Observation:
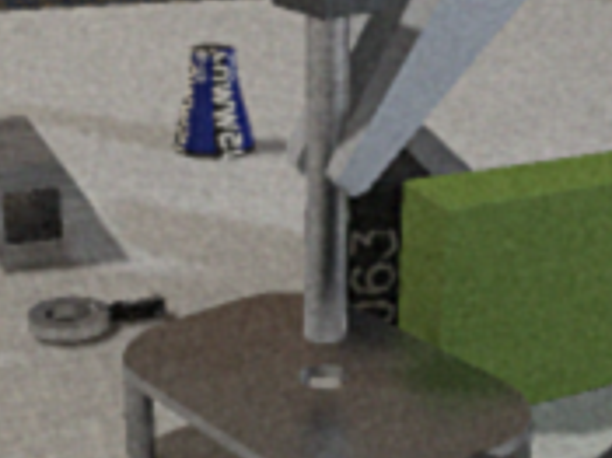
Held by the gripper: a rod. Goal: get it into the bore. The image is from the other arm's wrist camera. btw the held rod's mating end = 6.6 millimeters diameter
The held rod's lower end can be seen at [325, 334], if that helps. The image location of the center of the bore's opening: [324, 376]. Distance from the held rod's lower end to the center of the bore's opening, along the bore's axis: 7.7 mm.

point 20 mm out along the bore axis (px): [325, 264]
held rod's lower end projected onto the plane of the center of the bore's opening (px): [324, 376]
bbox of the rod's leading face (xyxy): [304, 325, 345, 343]
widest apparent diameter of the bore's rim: 51 px
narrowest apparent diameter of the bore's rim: 24 px
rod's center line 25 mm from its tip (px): [326, 189]
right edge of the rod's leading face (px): [345, 334]
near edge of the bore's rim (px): [323, 388]
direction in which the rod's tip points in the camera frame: [-0.05, 0.92, 0.38]
